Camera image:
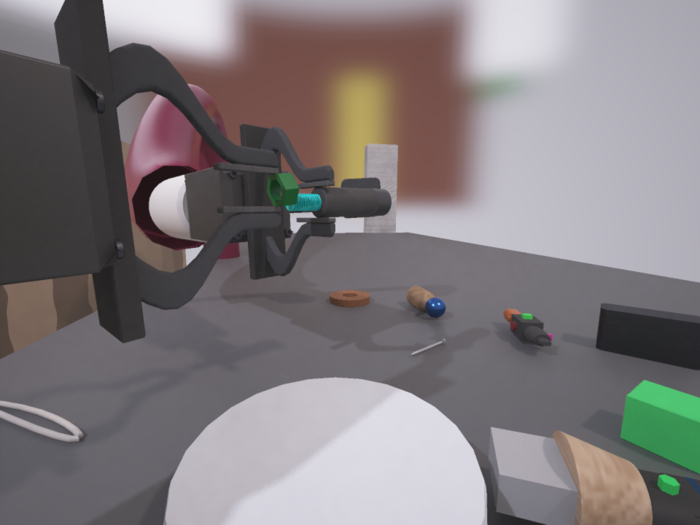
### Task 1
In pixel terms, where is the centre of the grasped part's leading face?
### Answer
[289, 189]
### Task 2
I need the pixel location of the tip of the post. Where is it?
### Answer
[289, 202]
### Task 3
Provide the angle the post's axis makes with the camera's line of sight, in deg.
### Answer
60
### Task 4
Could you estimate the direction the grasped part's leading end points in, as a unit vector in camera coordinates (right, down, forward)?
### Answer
[0.71, -0.25, 0.66]
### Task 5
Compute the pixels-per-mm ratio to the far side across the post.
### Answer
1.1
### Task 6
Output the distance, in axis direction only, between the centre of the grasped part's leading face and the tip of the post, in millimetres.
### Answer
3.1
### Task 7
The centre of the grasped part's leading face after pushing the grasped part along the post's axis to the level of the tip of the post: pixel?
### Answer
[295, 189]
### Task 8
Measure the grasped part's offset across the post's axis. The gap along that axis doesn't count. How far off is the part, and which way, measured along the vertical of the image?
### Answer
5.7 mm toward the top
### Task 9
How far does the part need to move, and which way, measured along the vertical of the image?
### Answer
5.7 mm toward the bottom
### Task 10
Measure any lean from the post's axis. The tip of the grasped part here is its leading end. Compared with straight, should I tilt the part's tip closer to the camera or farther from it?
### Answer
Closer to the camera.
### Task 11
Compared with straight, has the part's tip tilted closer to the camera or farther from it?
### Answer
Farther from the camera.
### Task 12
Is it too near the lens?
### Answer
Yes
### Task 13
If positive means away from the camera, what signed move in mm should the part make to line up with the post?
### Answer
+6.0 mm
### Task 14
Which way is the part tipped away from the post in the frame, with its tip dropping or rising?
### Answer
rising
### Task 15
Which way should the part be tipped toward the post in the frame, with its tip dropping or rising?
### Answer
dropping
